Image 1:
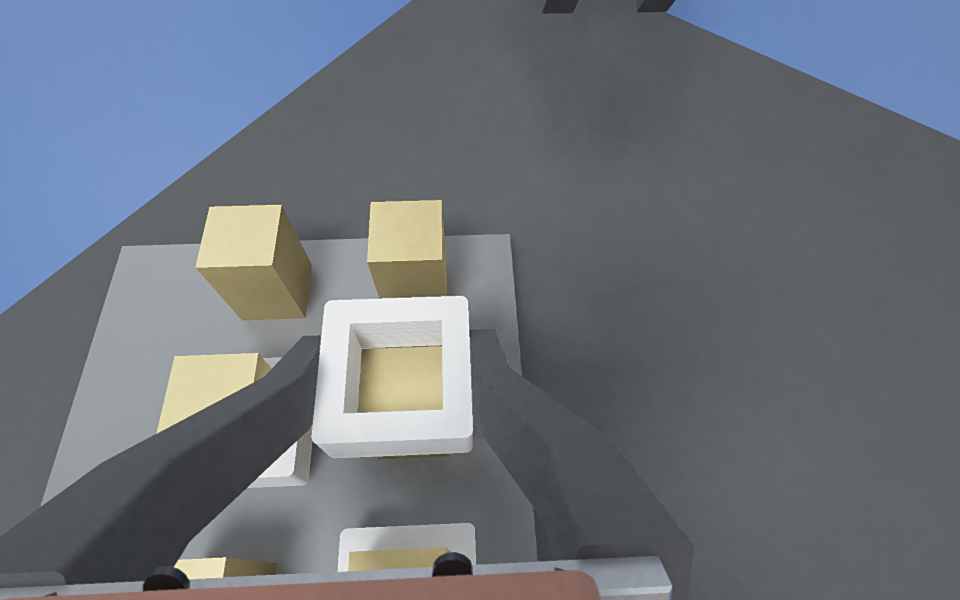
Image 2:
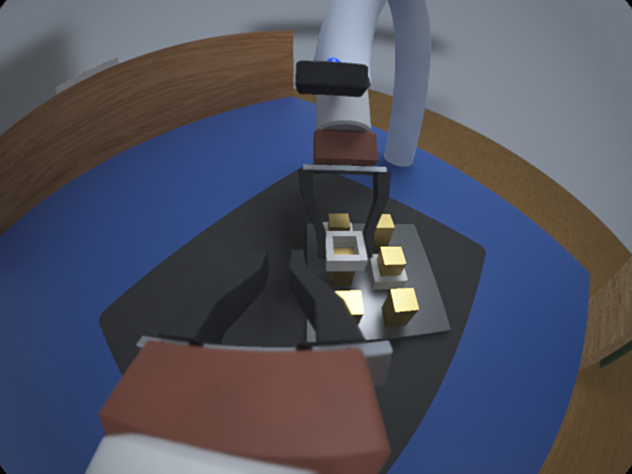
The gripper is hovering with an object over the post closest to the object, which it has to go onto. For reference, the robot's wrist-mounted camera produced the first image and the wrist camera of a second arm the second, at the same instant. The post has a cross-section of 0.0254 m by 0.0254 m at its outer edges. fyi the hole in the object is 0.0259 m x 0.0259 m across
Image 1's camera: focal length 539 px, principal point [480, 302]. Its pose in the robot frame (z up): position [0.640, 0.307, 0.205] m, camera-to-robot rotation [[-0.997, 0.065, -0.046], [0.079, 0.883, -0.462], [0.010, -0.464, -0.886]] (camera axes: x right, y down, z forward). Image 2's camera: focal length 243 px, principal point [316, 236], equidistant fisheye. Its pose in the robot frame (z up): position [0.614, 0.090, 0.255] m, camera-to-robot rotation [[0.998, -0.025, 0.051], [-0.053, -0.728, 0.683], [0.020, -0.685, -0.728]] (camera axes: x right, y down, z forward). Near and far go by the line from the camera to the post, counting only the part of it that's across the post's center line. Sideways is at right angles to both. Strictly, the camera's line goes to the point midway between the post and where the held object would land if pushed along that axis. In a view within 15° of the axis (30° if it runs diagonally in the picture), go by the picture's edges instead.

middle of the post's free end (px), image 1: [401, 386]
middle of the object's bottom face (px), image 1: [402, 386]
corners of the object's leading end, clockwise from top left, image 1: [338, 327], [468, 322], [473, 452], [327, 458]
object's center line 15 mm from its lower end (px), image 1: [396, 368]
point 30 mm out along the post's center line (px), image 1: [387, 347]
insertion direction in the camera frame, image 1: [-0.01, 0.46, 0.89]
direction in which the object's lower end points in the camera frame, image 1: [-0.01, 0.46, 0.89]
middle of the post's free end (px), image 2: [343, 255]
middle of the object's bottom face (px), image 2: [343, 255]
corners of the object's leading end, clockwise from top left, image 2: [324, 242], [359, 241], [364, 270], [325, 271]
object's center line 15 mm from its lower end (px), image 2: [345, 246]
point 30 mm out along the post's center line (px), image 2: [347, 237]
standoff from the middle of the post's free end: 0.2 mm
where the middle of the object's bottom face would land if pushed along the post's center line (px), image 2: [343, 255]
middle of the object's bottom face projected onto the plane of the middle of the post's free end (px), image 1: [402, 386]
